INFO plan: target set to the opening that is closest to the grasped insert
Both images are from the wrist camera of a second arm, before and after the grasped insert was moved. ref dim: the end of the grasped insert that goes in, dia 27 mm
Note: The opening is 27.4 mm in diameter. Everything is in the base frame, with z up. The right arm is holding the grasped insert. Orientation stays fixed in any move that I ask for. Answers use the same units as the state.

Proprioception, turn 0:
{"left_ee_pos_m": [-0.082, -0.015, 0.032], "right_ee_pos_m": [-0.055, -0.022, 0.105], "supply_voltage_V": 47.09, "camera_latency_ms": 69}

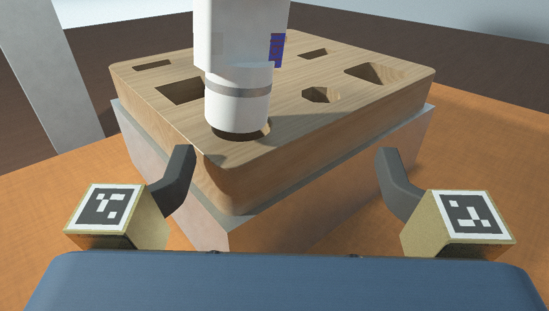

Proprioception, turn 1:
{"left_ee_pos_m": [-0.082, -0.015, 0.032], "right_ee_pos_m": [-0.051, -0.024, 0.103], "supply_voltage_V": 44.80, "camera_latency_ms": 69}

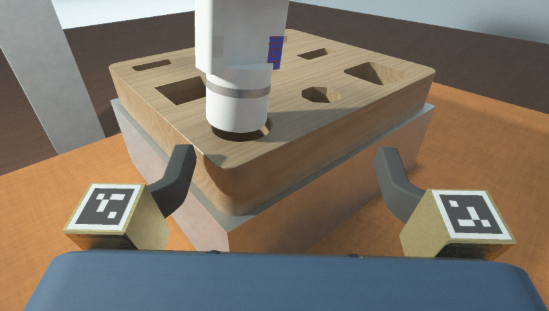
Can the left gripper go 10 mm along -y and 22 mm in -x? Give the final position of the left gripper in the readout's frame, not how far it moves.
[-0.104, -0.025, 0.032]
